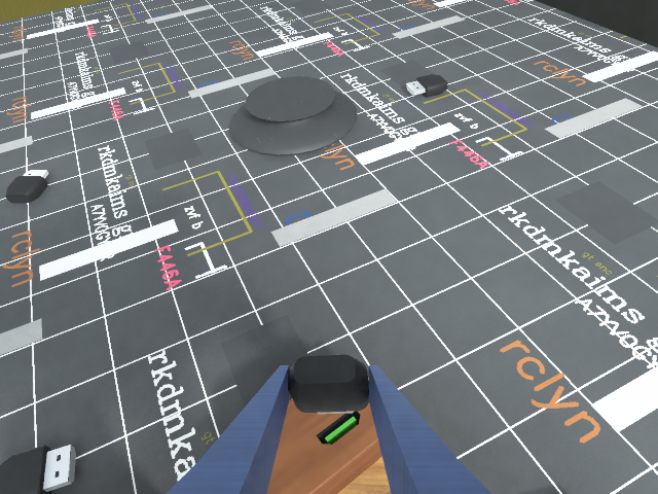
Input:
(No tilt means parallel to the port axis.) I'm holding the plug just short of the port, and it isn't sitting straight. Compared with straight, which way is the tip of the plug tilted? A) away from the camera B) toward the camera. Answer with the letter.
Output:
A
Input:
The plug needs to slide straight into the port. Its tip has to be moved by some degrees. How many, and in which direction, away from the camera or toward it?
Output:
8 degrees, toward the camera.
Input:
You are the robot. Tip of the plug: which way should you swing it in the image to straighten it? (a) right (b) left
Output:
b
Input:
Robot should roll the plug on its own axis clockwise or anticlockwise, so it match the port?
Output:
anticlockwise
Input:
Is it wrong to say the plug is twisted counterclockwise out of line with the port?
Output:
Yes
